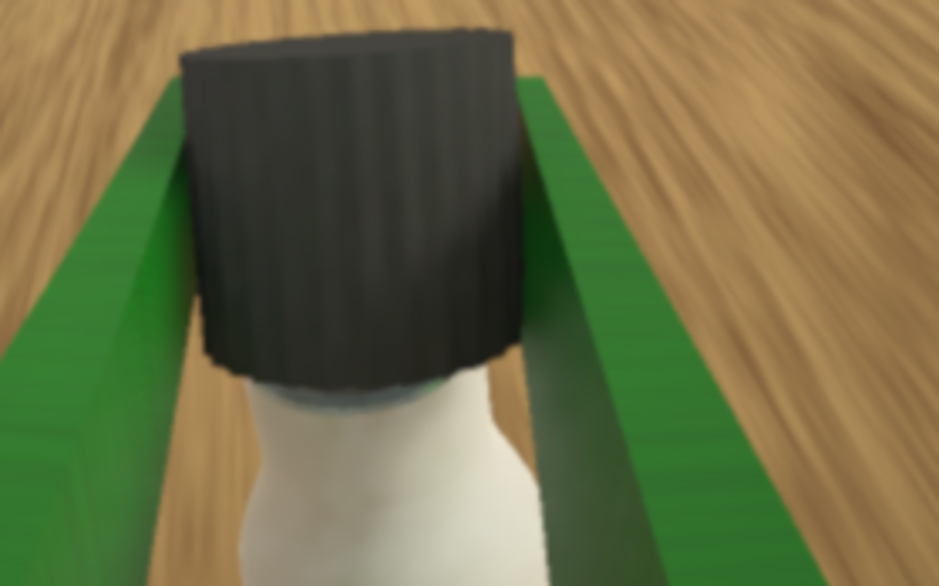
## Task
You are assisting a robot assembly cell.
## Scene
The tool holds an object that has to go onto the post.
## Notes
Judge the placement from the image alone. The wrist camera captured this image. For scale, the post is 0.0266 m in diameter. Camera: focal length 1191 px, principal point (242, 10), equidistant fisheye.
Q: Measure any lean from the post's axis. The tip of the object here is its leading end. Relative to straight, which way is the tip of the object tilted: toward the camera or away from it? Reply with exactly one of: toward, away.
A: toward
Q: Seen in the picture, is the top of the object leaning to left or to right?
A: right
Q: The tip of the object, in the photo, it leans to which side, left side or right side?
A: left
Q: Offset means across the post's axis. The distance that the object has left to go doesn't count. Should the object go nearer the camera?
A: No
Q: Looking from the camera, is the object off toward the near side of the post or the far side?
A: Near side
